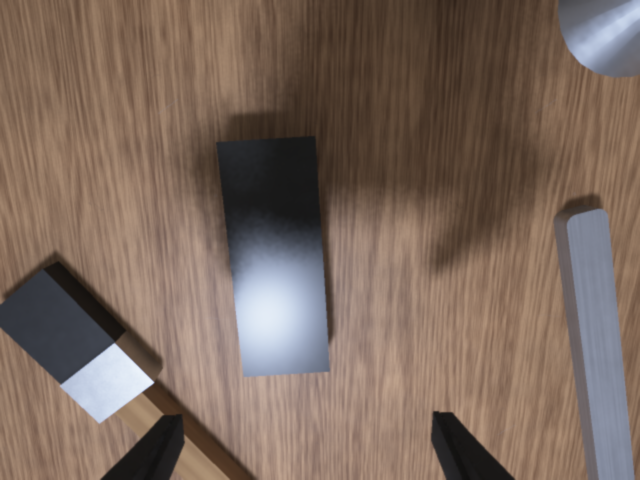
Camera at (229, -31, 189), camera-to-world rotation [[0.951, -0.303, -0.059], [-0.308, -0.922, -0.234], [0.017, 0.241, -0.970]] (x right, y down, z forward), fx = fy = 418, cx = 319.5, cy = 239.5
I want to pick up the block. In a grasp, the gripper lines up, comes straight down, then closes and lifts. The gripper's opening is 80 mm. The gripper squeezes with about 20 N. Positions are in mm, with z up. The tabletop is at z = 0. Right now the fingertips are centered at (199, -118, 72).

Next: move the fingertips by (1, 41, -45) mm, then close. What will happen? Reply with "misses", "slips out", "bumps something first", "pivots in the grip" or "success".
misses

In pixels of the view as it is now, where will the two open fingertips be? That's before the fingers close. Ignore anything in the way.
(181, 267) and (379, 266)
